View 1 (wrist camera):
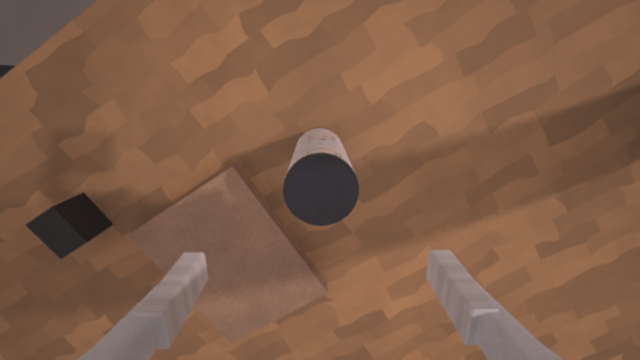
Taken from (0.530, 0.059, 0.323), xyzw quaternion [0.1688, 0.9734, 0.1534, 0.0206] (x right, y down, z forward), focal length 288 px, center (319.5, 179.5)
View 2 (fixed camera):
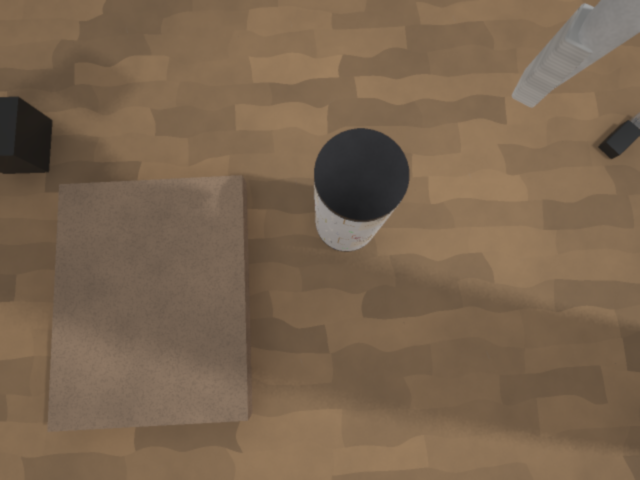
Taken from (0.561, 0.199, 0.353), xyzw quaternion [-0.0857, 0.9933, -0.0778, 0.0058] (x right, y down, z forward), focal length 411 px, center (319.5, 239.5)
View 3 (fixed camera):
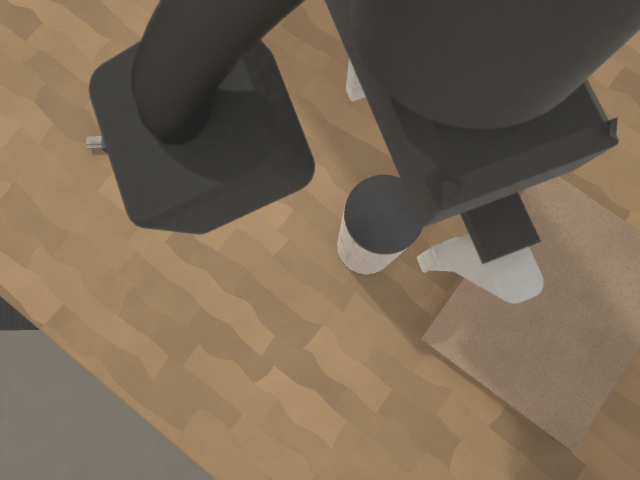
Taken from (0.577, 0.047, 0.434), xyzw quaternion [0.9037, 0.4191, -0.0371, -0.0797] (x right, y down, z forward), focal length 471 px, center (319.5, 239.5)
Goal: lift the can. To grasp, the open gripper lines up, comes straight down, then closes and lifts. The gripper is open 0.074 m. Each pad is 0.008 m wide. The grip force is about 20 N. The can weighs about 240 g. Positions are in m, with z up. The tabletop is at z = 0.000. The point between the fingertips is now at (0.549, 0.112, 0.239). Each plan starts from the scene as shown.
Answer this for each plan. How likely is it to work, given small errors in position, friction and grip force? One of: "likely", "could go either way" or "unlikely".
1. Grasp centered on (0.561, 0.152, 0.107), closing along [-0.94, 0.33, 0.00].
unlikely
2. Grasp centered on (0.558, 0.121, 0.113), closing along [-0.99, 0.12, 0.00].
likely
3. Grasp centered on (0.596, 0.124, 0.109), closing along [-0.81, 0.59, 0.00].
unlikely
